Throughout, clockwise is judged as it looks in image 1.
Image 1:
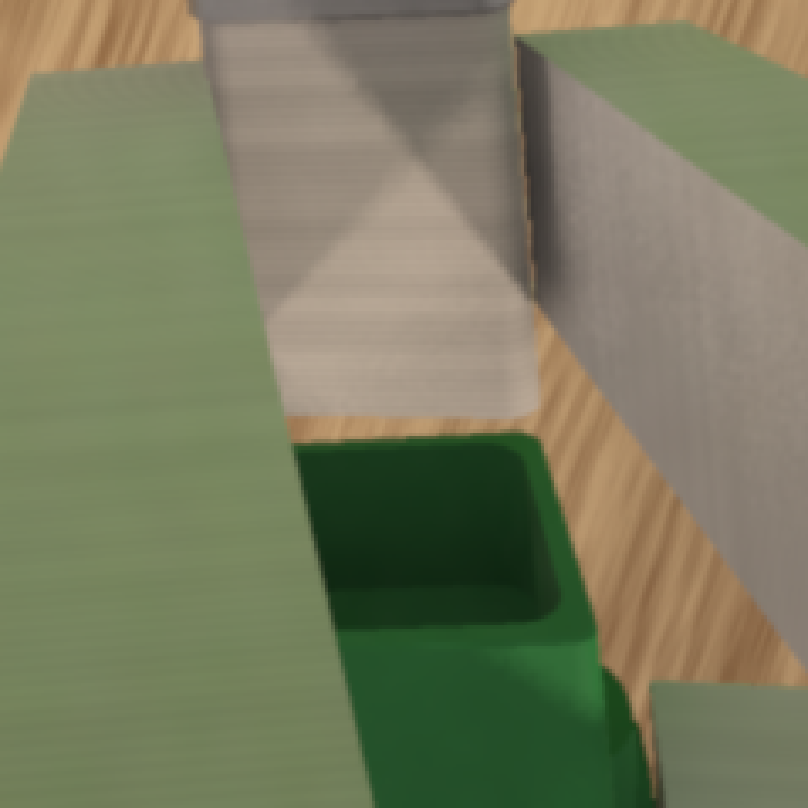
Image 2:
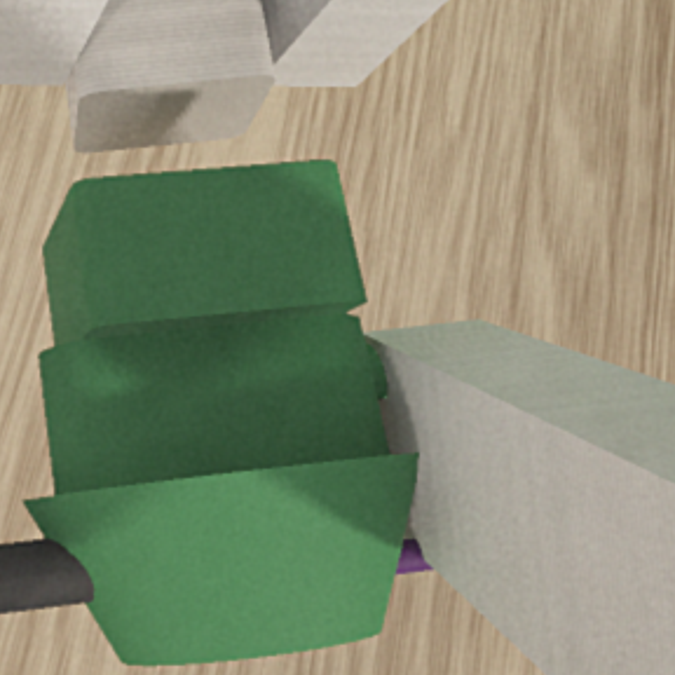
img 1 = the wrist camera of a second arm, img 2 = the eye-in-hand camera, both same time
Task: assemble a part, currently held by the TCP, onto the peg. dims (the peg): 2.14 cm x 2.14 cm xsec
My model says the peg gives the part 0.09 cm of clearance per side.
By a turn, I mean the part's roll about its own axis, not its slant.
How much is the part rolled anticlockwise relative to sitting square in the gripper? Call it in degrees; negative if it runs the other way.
7

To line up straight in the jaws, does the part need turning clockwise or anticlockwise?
Clockwise
